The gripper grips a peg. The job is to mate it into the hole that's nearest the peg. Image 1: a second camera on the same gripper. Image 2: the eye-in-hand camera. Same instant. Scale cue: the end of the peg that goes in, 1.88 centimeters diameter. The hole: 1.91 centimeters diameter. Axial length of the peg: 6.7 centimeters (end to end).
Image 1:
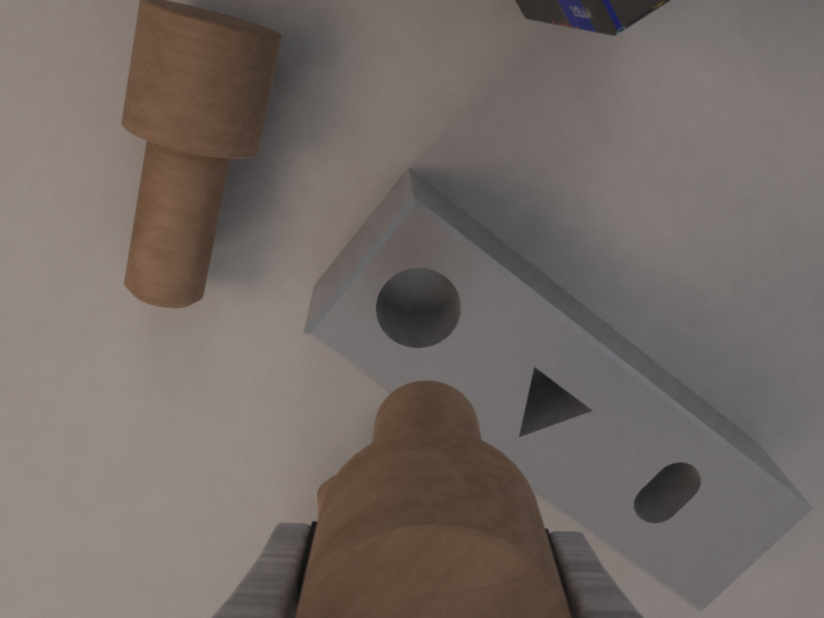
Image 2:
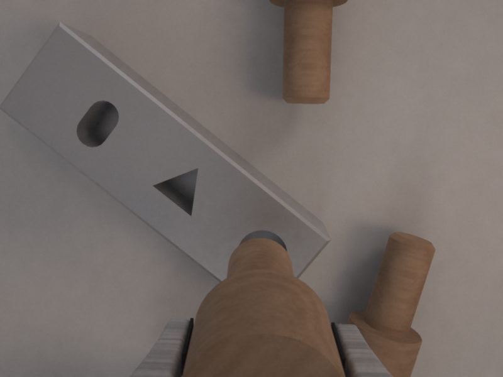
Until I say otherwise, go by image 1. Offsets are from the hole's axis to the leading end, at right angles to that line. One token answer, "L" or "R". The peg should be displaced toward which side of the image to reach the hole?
R
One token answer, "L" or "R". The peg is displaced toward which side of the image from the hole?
L
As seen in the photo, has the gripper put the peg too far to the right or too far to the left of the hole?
It has put it too far to the left.
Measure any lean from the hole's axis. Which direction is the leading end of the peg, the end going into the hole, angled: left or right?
right
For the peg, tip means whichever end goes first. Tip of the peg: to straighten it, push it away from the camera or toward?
Toward
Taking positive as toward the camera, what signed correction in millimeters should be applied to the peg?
+7.4 mm
